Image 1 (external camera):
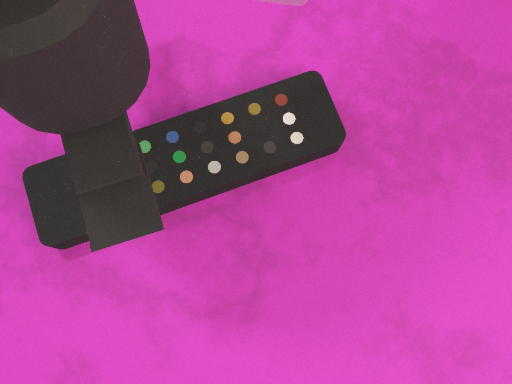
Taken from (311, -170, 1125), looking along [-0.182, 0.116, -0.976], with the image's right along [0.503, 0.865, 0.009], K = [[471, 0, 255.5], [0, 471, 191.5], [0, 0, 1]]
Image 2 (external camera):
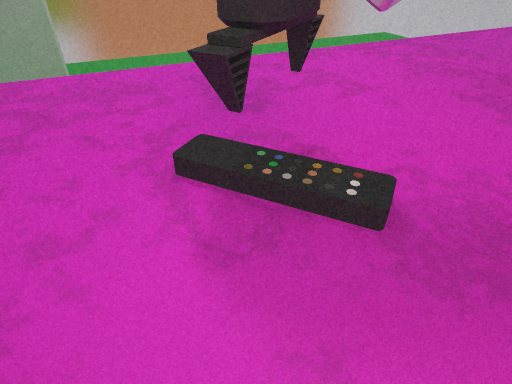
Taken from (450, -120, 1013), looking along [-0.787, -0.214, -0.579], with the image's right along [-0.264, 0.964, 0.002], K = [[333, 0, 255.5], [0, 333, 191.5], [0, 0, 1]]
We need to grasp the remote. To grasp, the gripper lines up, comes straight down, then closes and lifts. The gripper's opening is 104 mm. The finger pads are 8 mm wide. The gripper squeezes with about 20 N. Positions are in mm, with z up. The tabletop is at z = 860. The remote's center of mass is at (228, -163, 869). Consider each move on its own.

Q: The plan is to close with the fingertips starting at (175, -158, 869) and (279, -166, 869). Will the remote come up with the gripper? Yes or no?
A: Yes

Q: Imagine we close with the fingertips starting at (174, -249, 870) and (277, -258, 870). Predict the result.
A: A finger catches its edge, and pushes it aside.

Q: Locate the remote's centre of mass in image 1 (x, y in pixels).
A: (188, 159)

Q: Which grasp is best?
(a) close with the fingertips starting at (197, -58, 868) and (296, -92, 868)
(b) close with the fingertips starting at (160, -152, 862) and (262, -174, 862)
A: (b)

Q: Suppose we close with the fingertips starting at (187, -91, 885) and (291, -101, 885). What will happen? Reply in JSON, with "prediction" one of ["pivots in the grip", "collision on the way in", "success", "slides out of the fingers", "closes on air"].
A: {"prediction": "closes on air"}

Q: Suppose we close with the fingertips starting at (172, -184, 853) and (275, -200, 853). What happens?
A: A finger hits the table on the way in.

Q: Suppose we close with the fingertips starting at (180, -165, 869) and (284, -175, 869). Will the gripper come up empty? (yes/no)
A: no

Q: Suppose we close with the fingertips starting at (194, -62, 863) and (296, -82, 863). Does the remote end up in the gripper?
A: No.

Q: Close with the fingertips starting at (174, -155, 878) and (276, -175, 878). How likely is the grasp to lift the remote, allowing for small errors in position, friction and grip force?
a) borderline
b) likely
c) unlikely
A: a

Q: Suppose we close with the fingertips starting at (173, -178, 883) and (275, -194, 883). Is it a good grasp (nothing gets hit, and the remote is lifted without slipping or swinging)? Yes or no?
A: No
